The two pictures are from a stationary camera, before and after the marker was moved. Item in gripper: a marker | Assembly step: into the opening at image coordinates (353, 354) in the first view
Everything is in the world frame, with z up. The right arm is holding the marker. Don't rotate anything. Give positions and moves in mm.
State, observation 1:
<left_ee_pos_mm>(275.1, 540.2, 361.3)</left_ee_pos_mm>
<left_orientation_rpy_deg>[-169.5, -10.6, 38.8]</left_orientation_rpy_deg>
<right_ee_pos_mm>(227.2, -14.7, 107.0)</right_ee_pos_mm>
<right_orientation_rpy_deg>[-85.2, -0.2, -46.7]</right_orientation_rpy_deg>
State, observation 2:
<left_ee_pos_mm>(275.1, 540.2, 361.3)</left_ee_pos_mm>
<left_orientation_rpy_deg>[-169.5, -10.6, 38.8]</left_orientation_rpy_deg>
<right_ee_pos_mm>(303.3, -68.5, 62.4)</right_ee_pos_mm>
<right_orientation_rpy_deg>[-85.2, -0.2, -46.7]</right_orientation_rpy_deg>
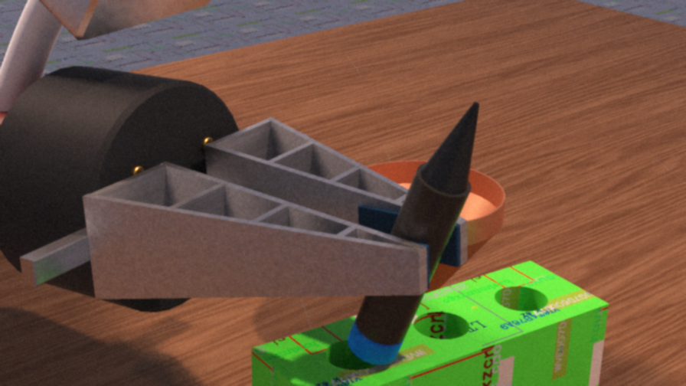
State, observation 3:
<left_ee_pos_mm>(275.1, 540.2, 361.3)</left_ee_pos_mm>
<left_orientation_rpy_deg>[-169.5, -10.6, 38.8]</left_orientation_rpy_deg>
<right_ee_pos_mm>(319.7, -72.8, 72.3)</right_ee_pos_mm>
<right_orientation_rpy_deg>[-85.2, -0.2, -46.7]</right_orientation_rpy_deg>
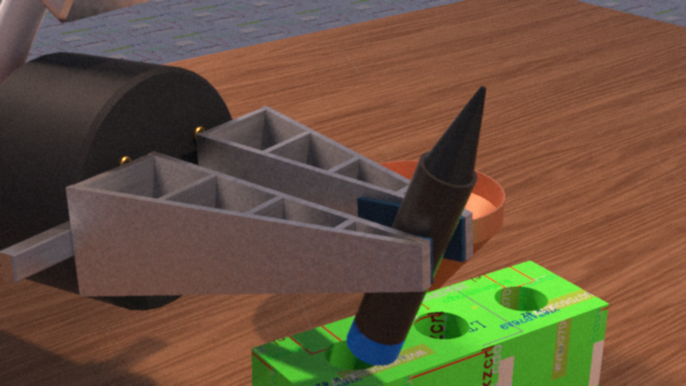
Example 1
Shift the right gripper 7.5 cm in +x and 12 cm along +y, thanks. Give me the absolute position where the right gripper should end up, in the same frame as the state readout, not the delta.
(394.7, 47.2, 72.3)
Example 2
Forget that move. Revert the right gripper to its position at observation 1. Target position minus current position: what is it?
(-92.5, 58.1, 34.7)
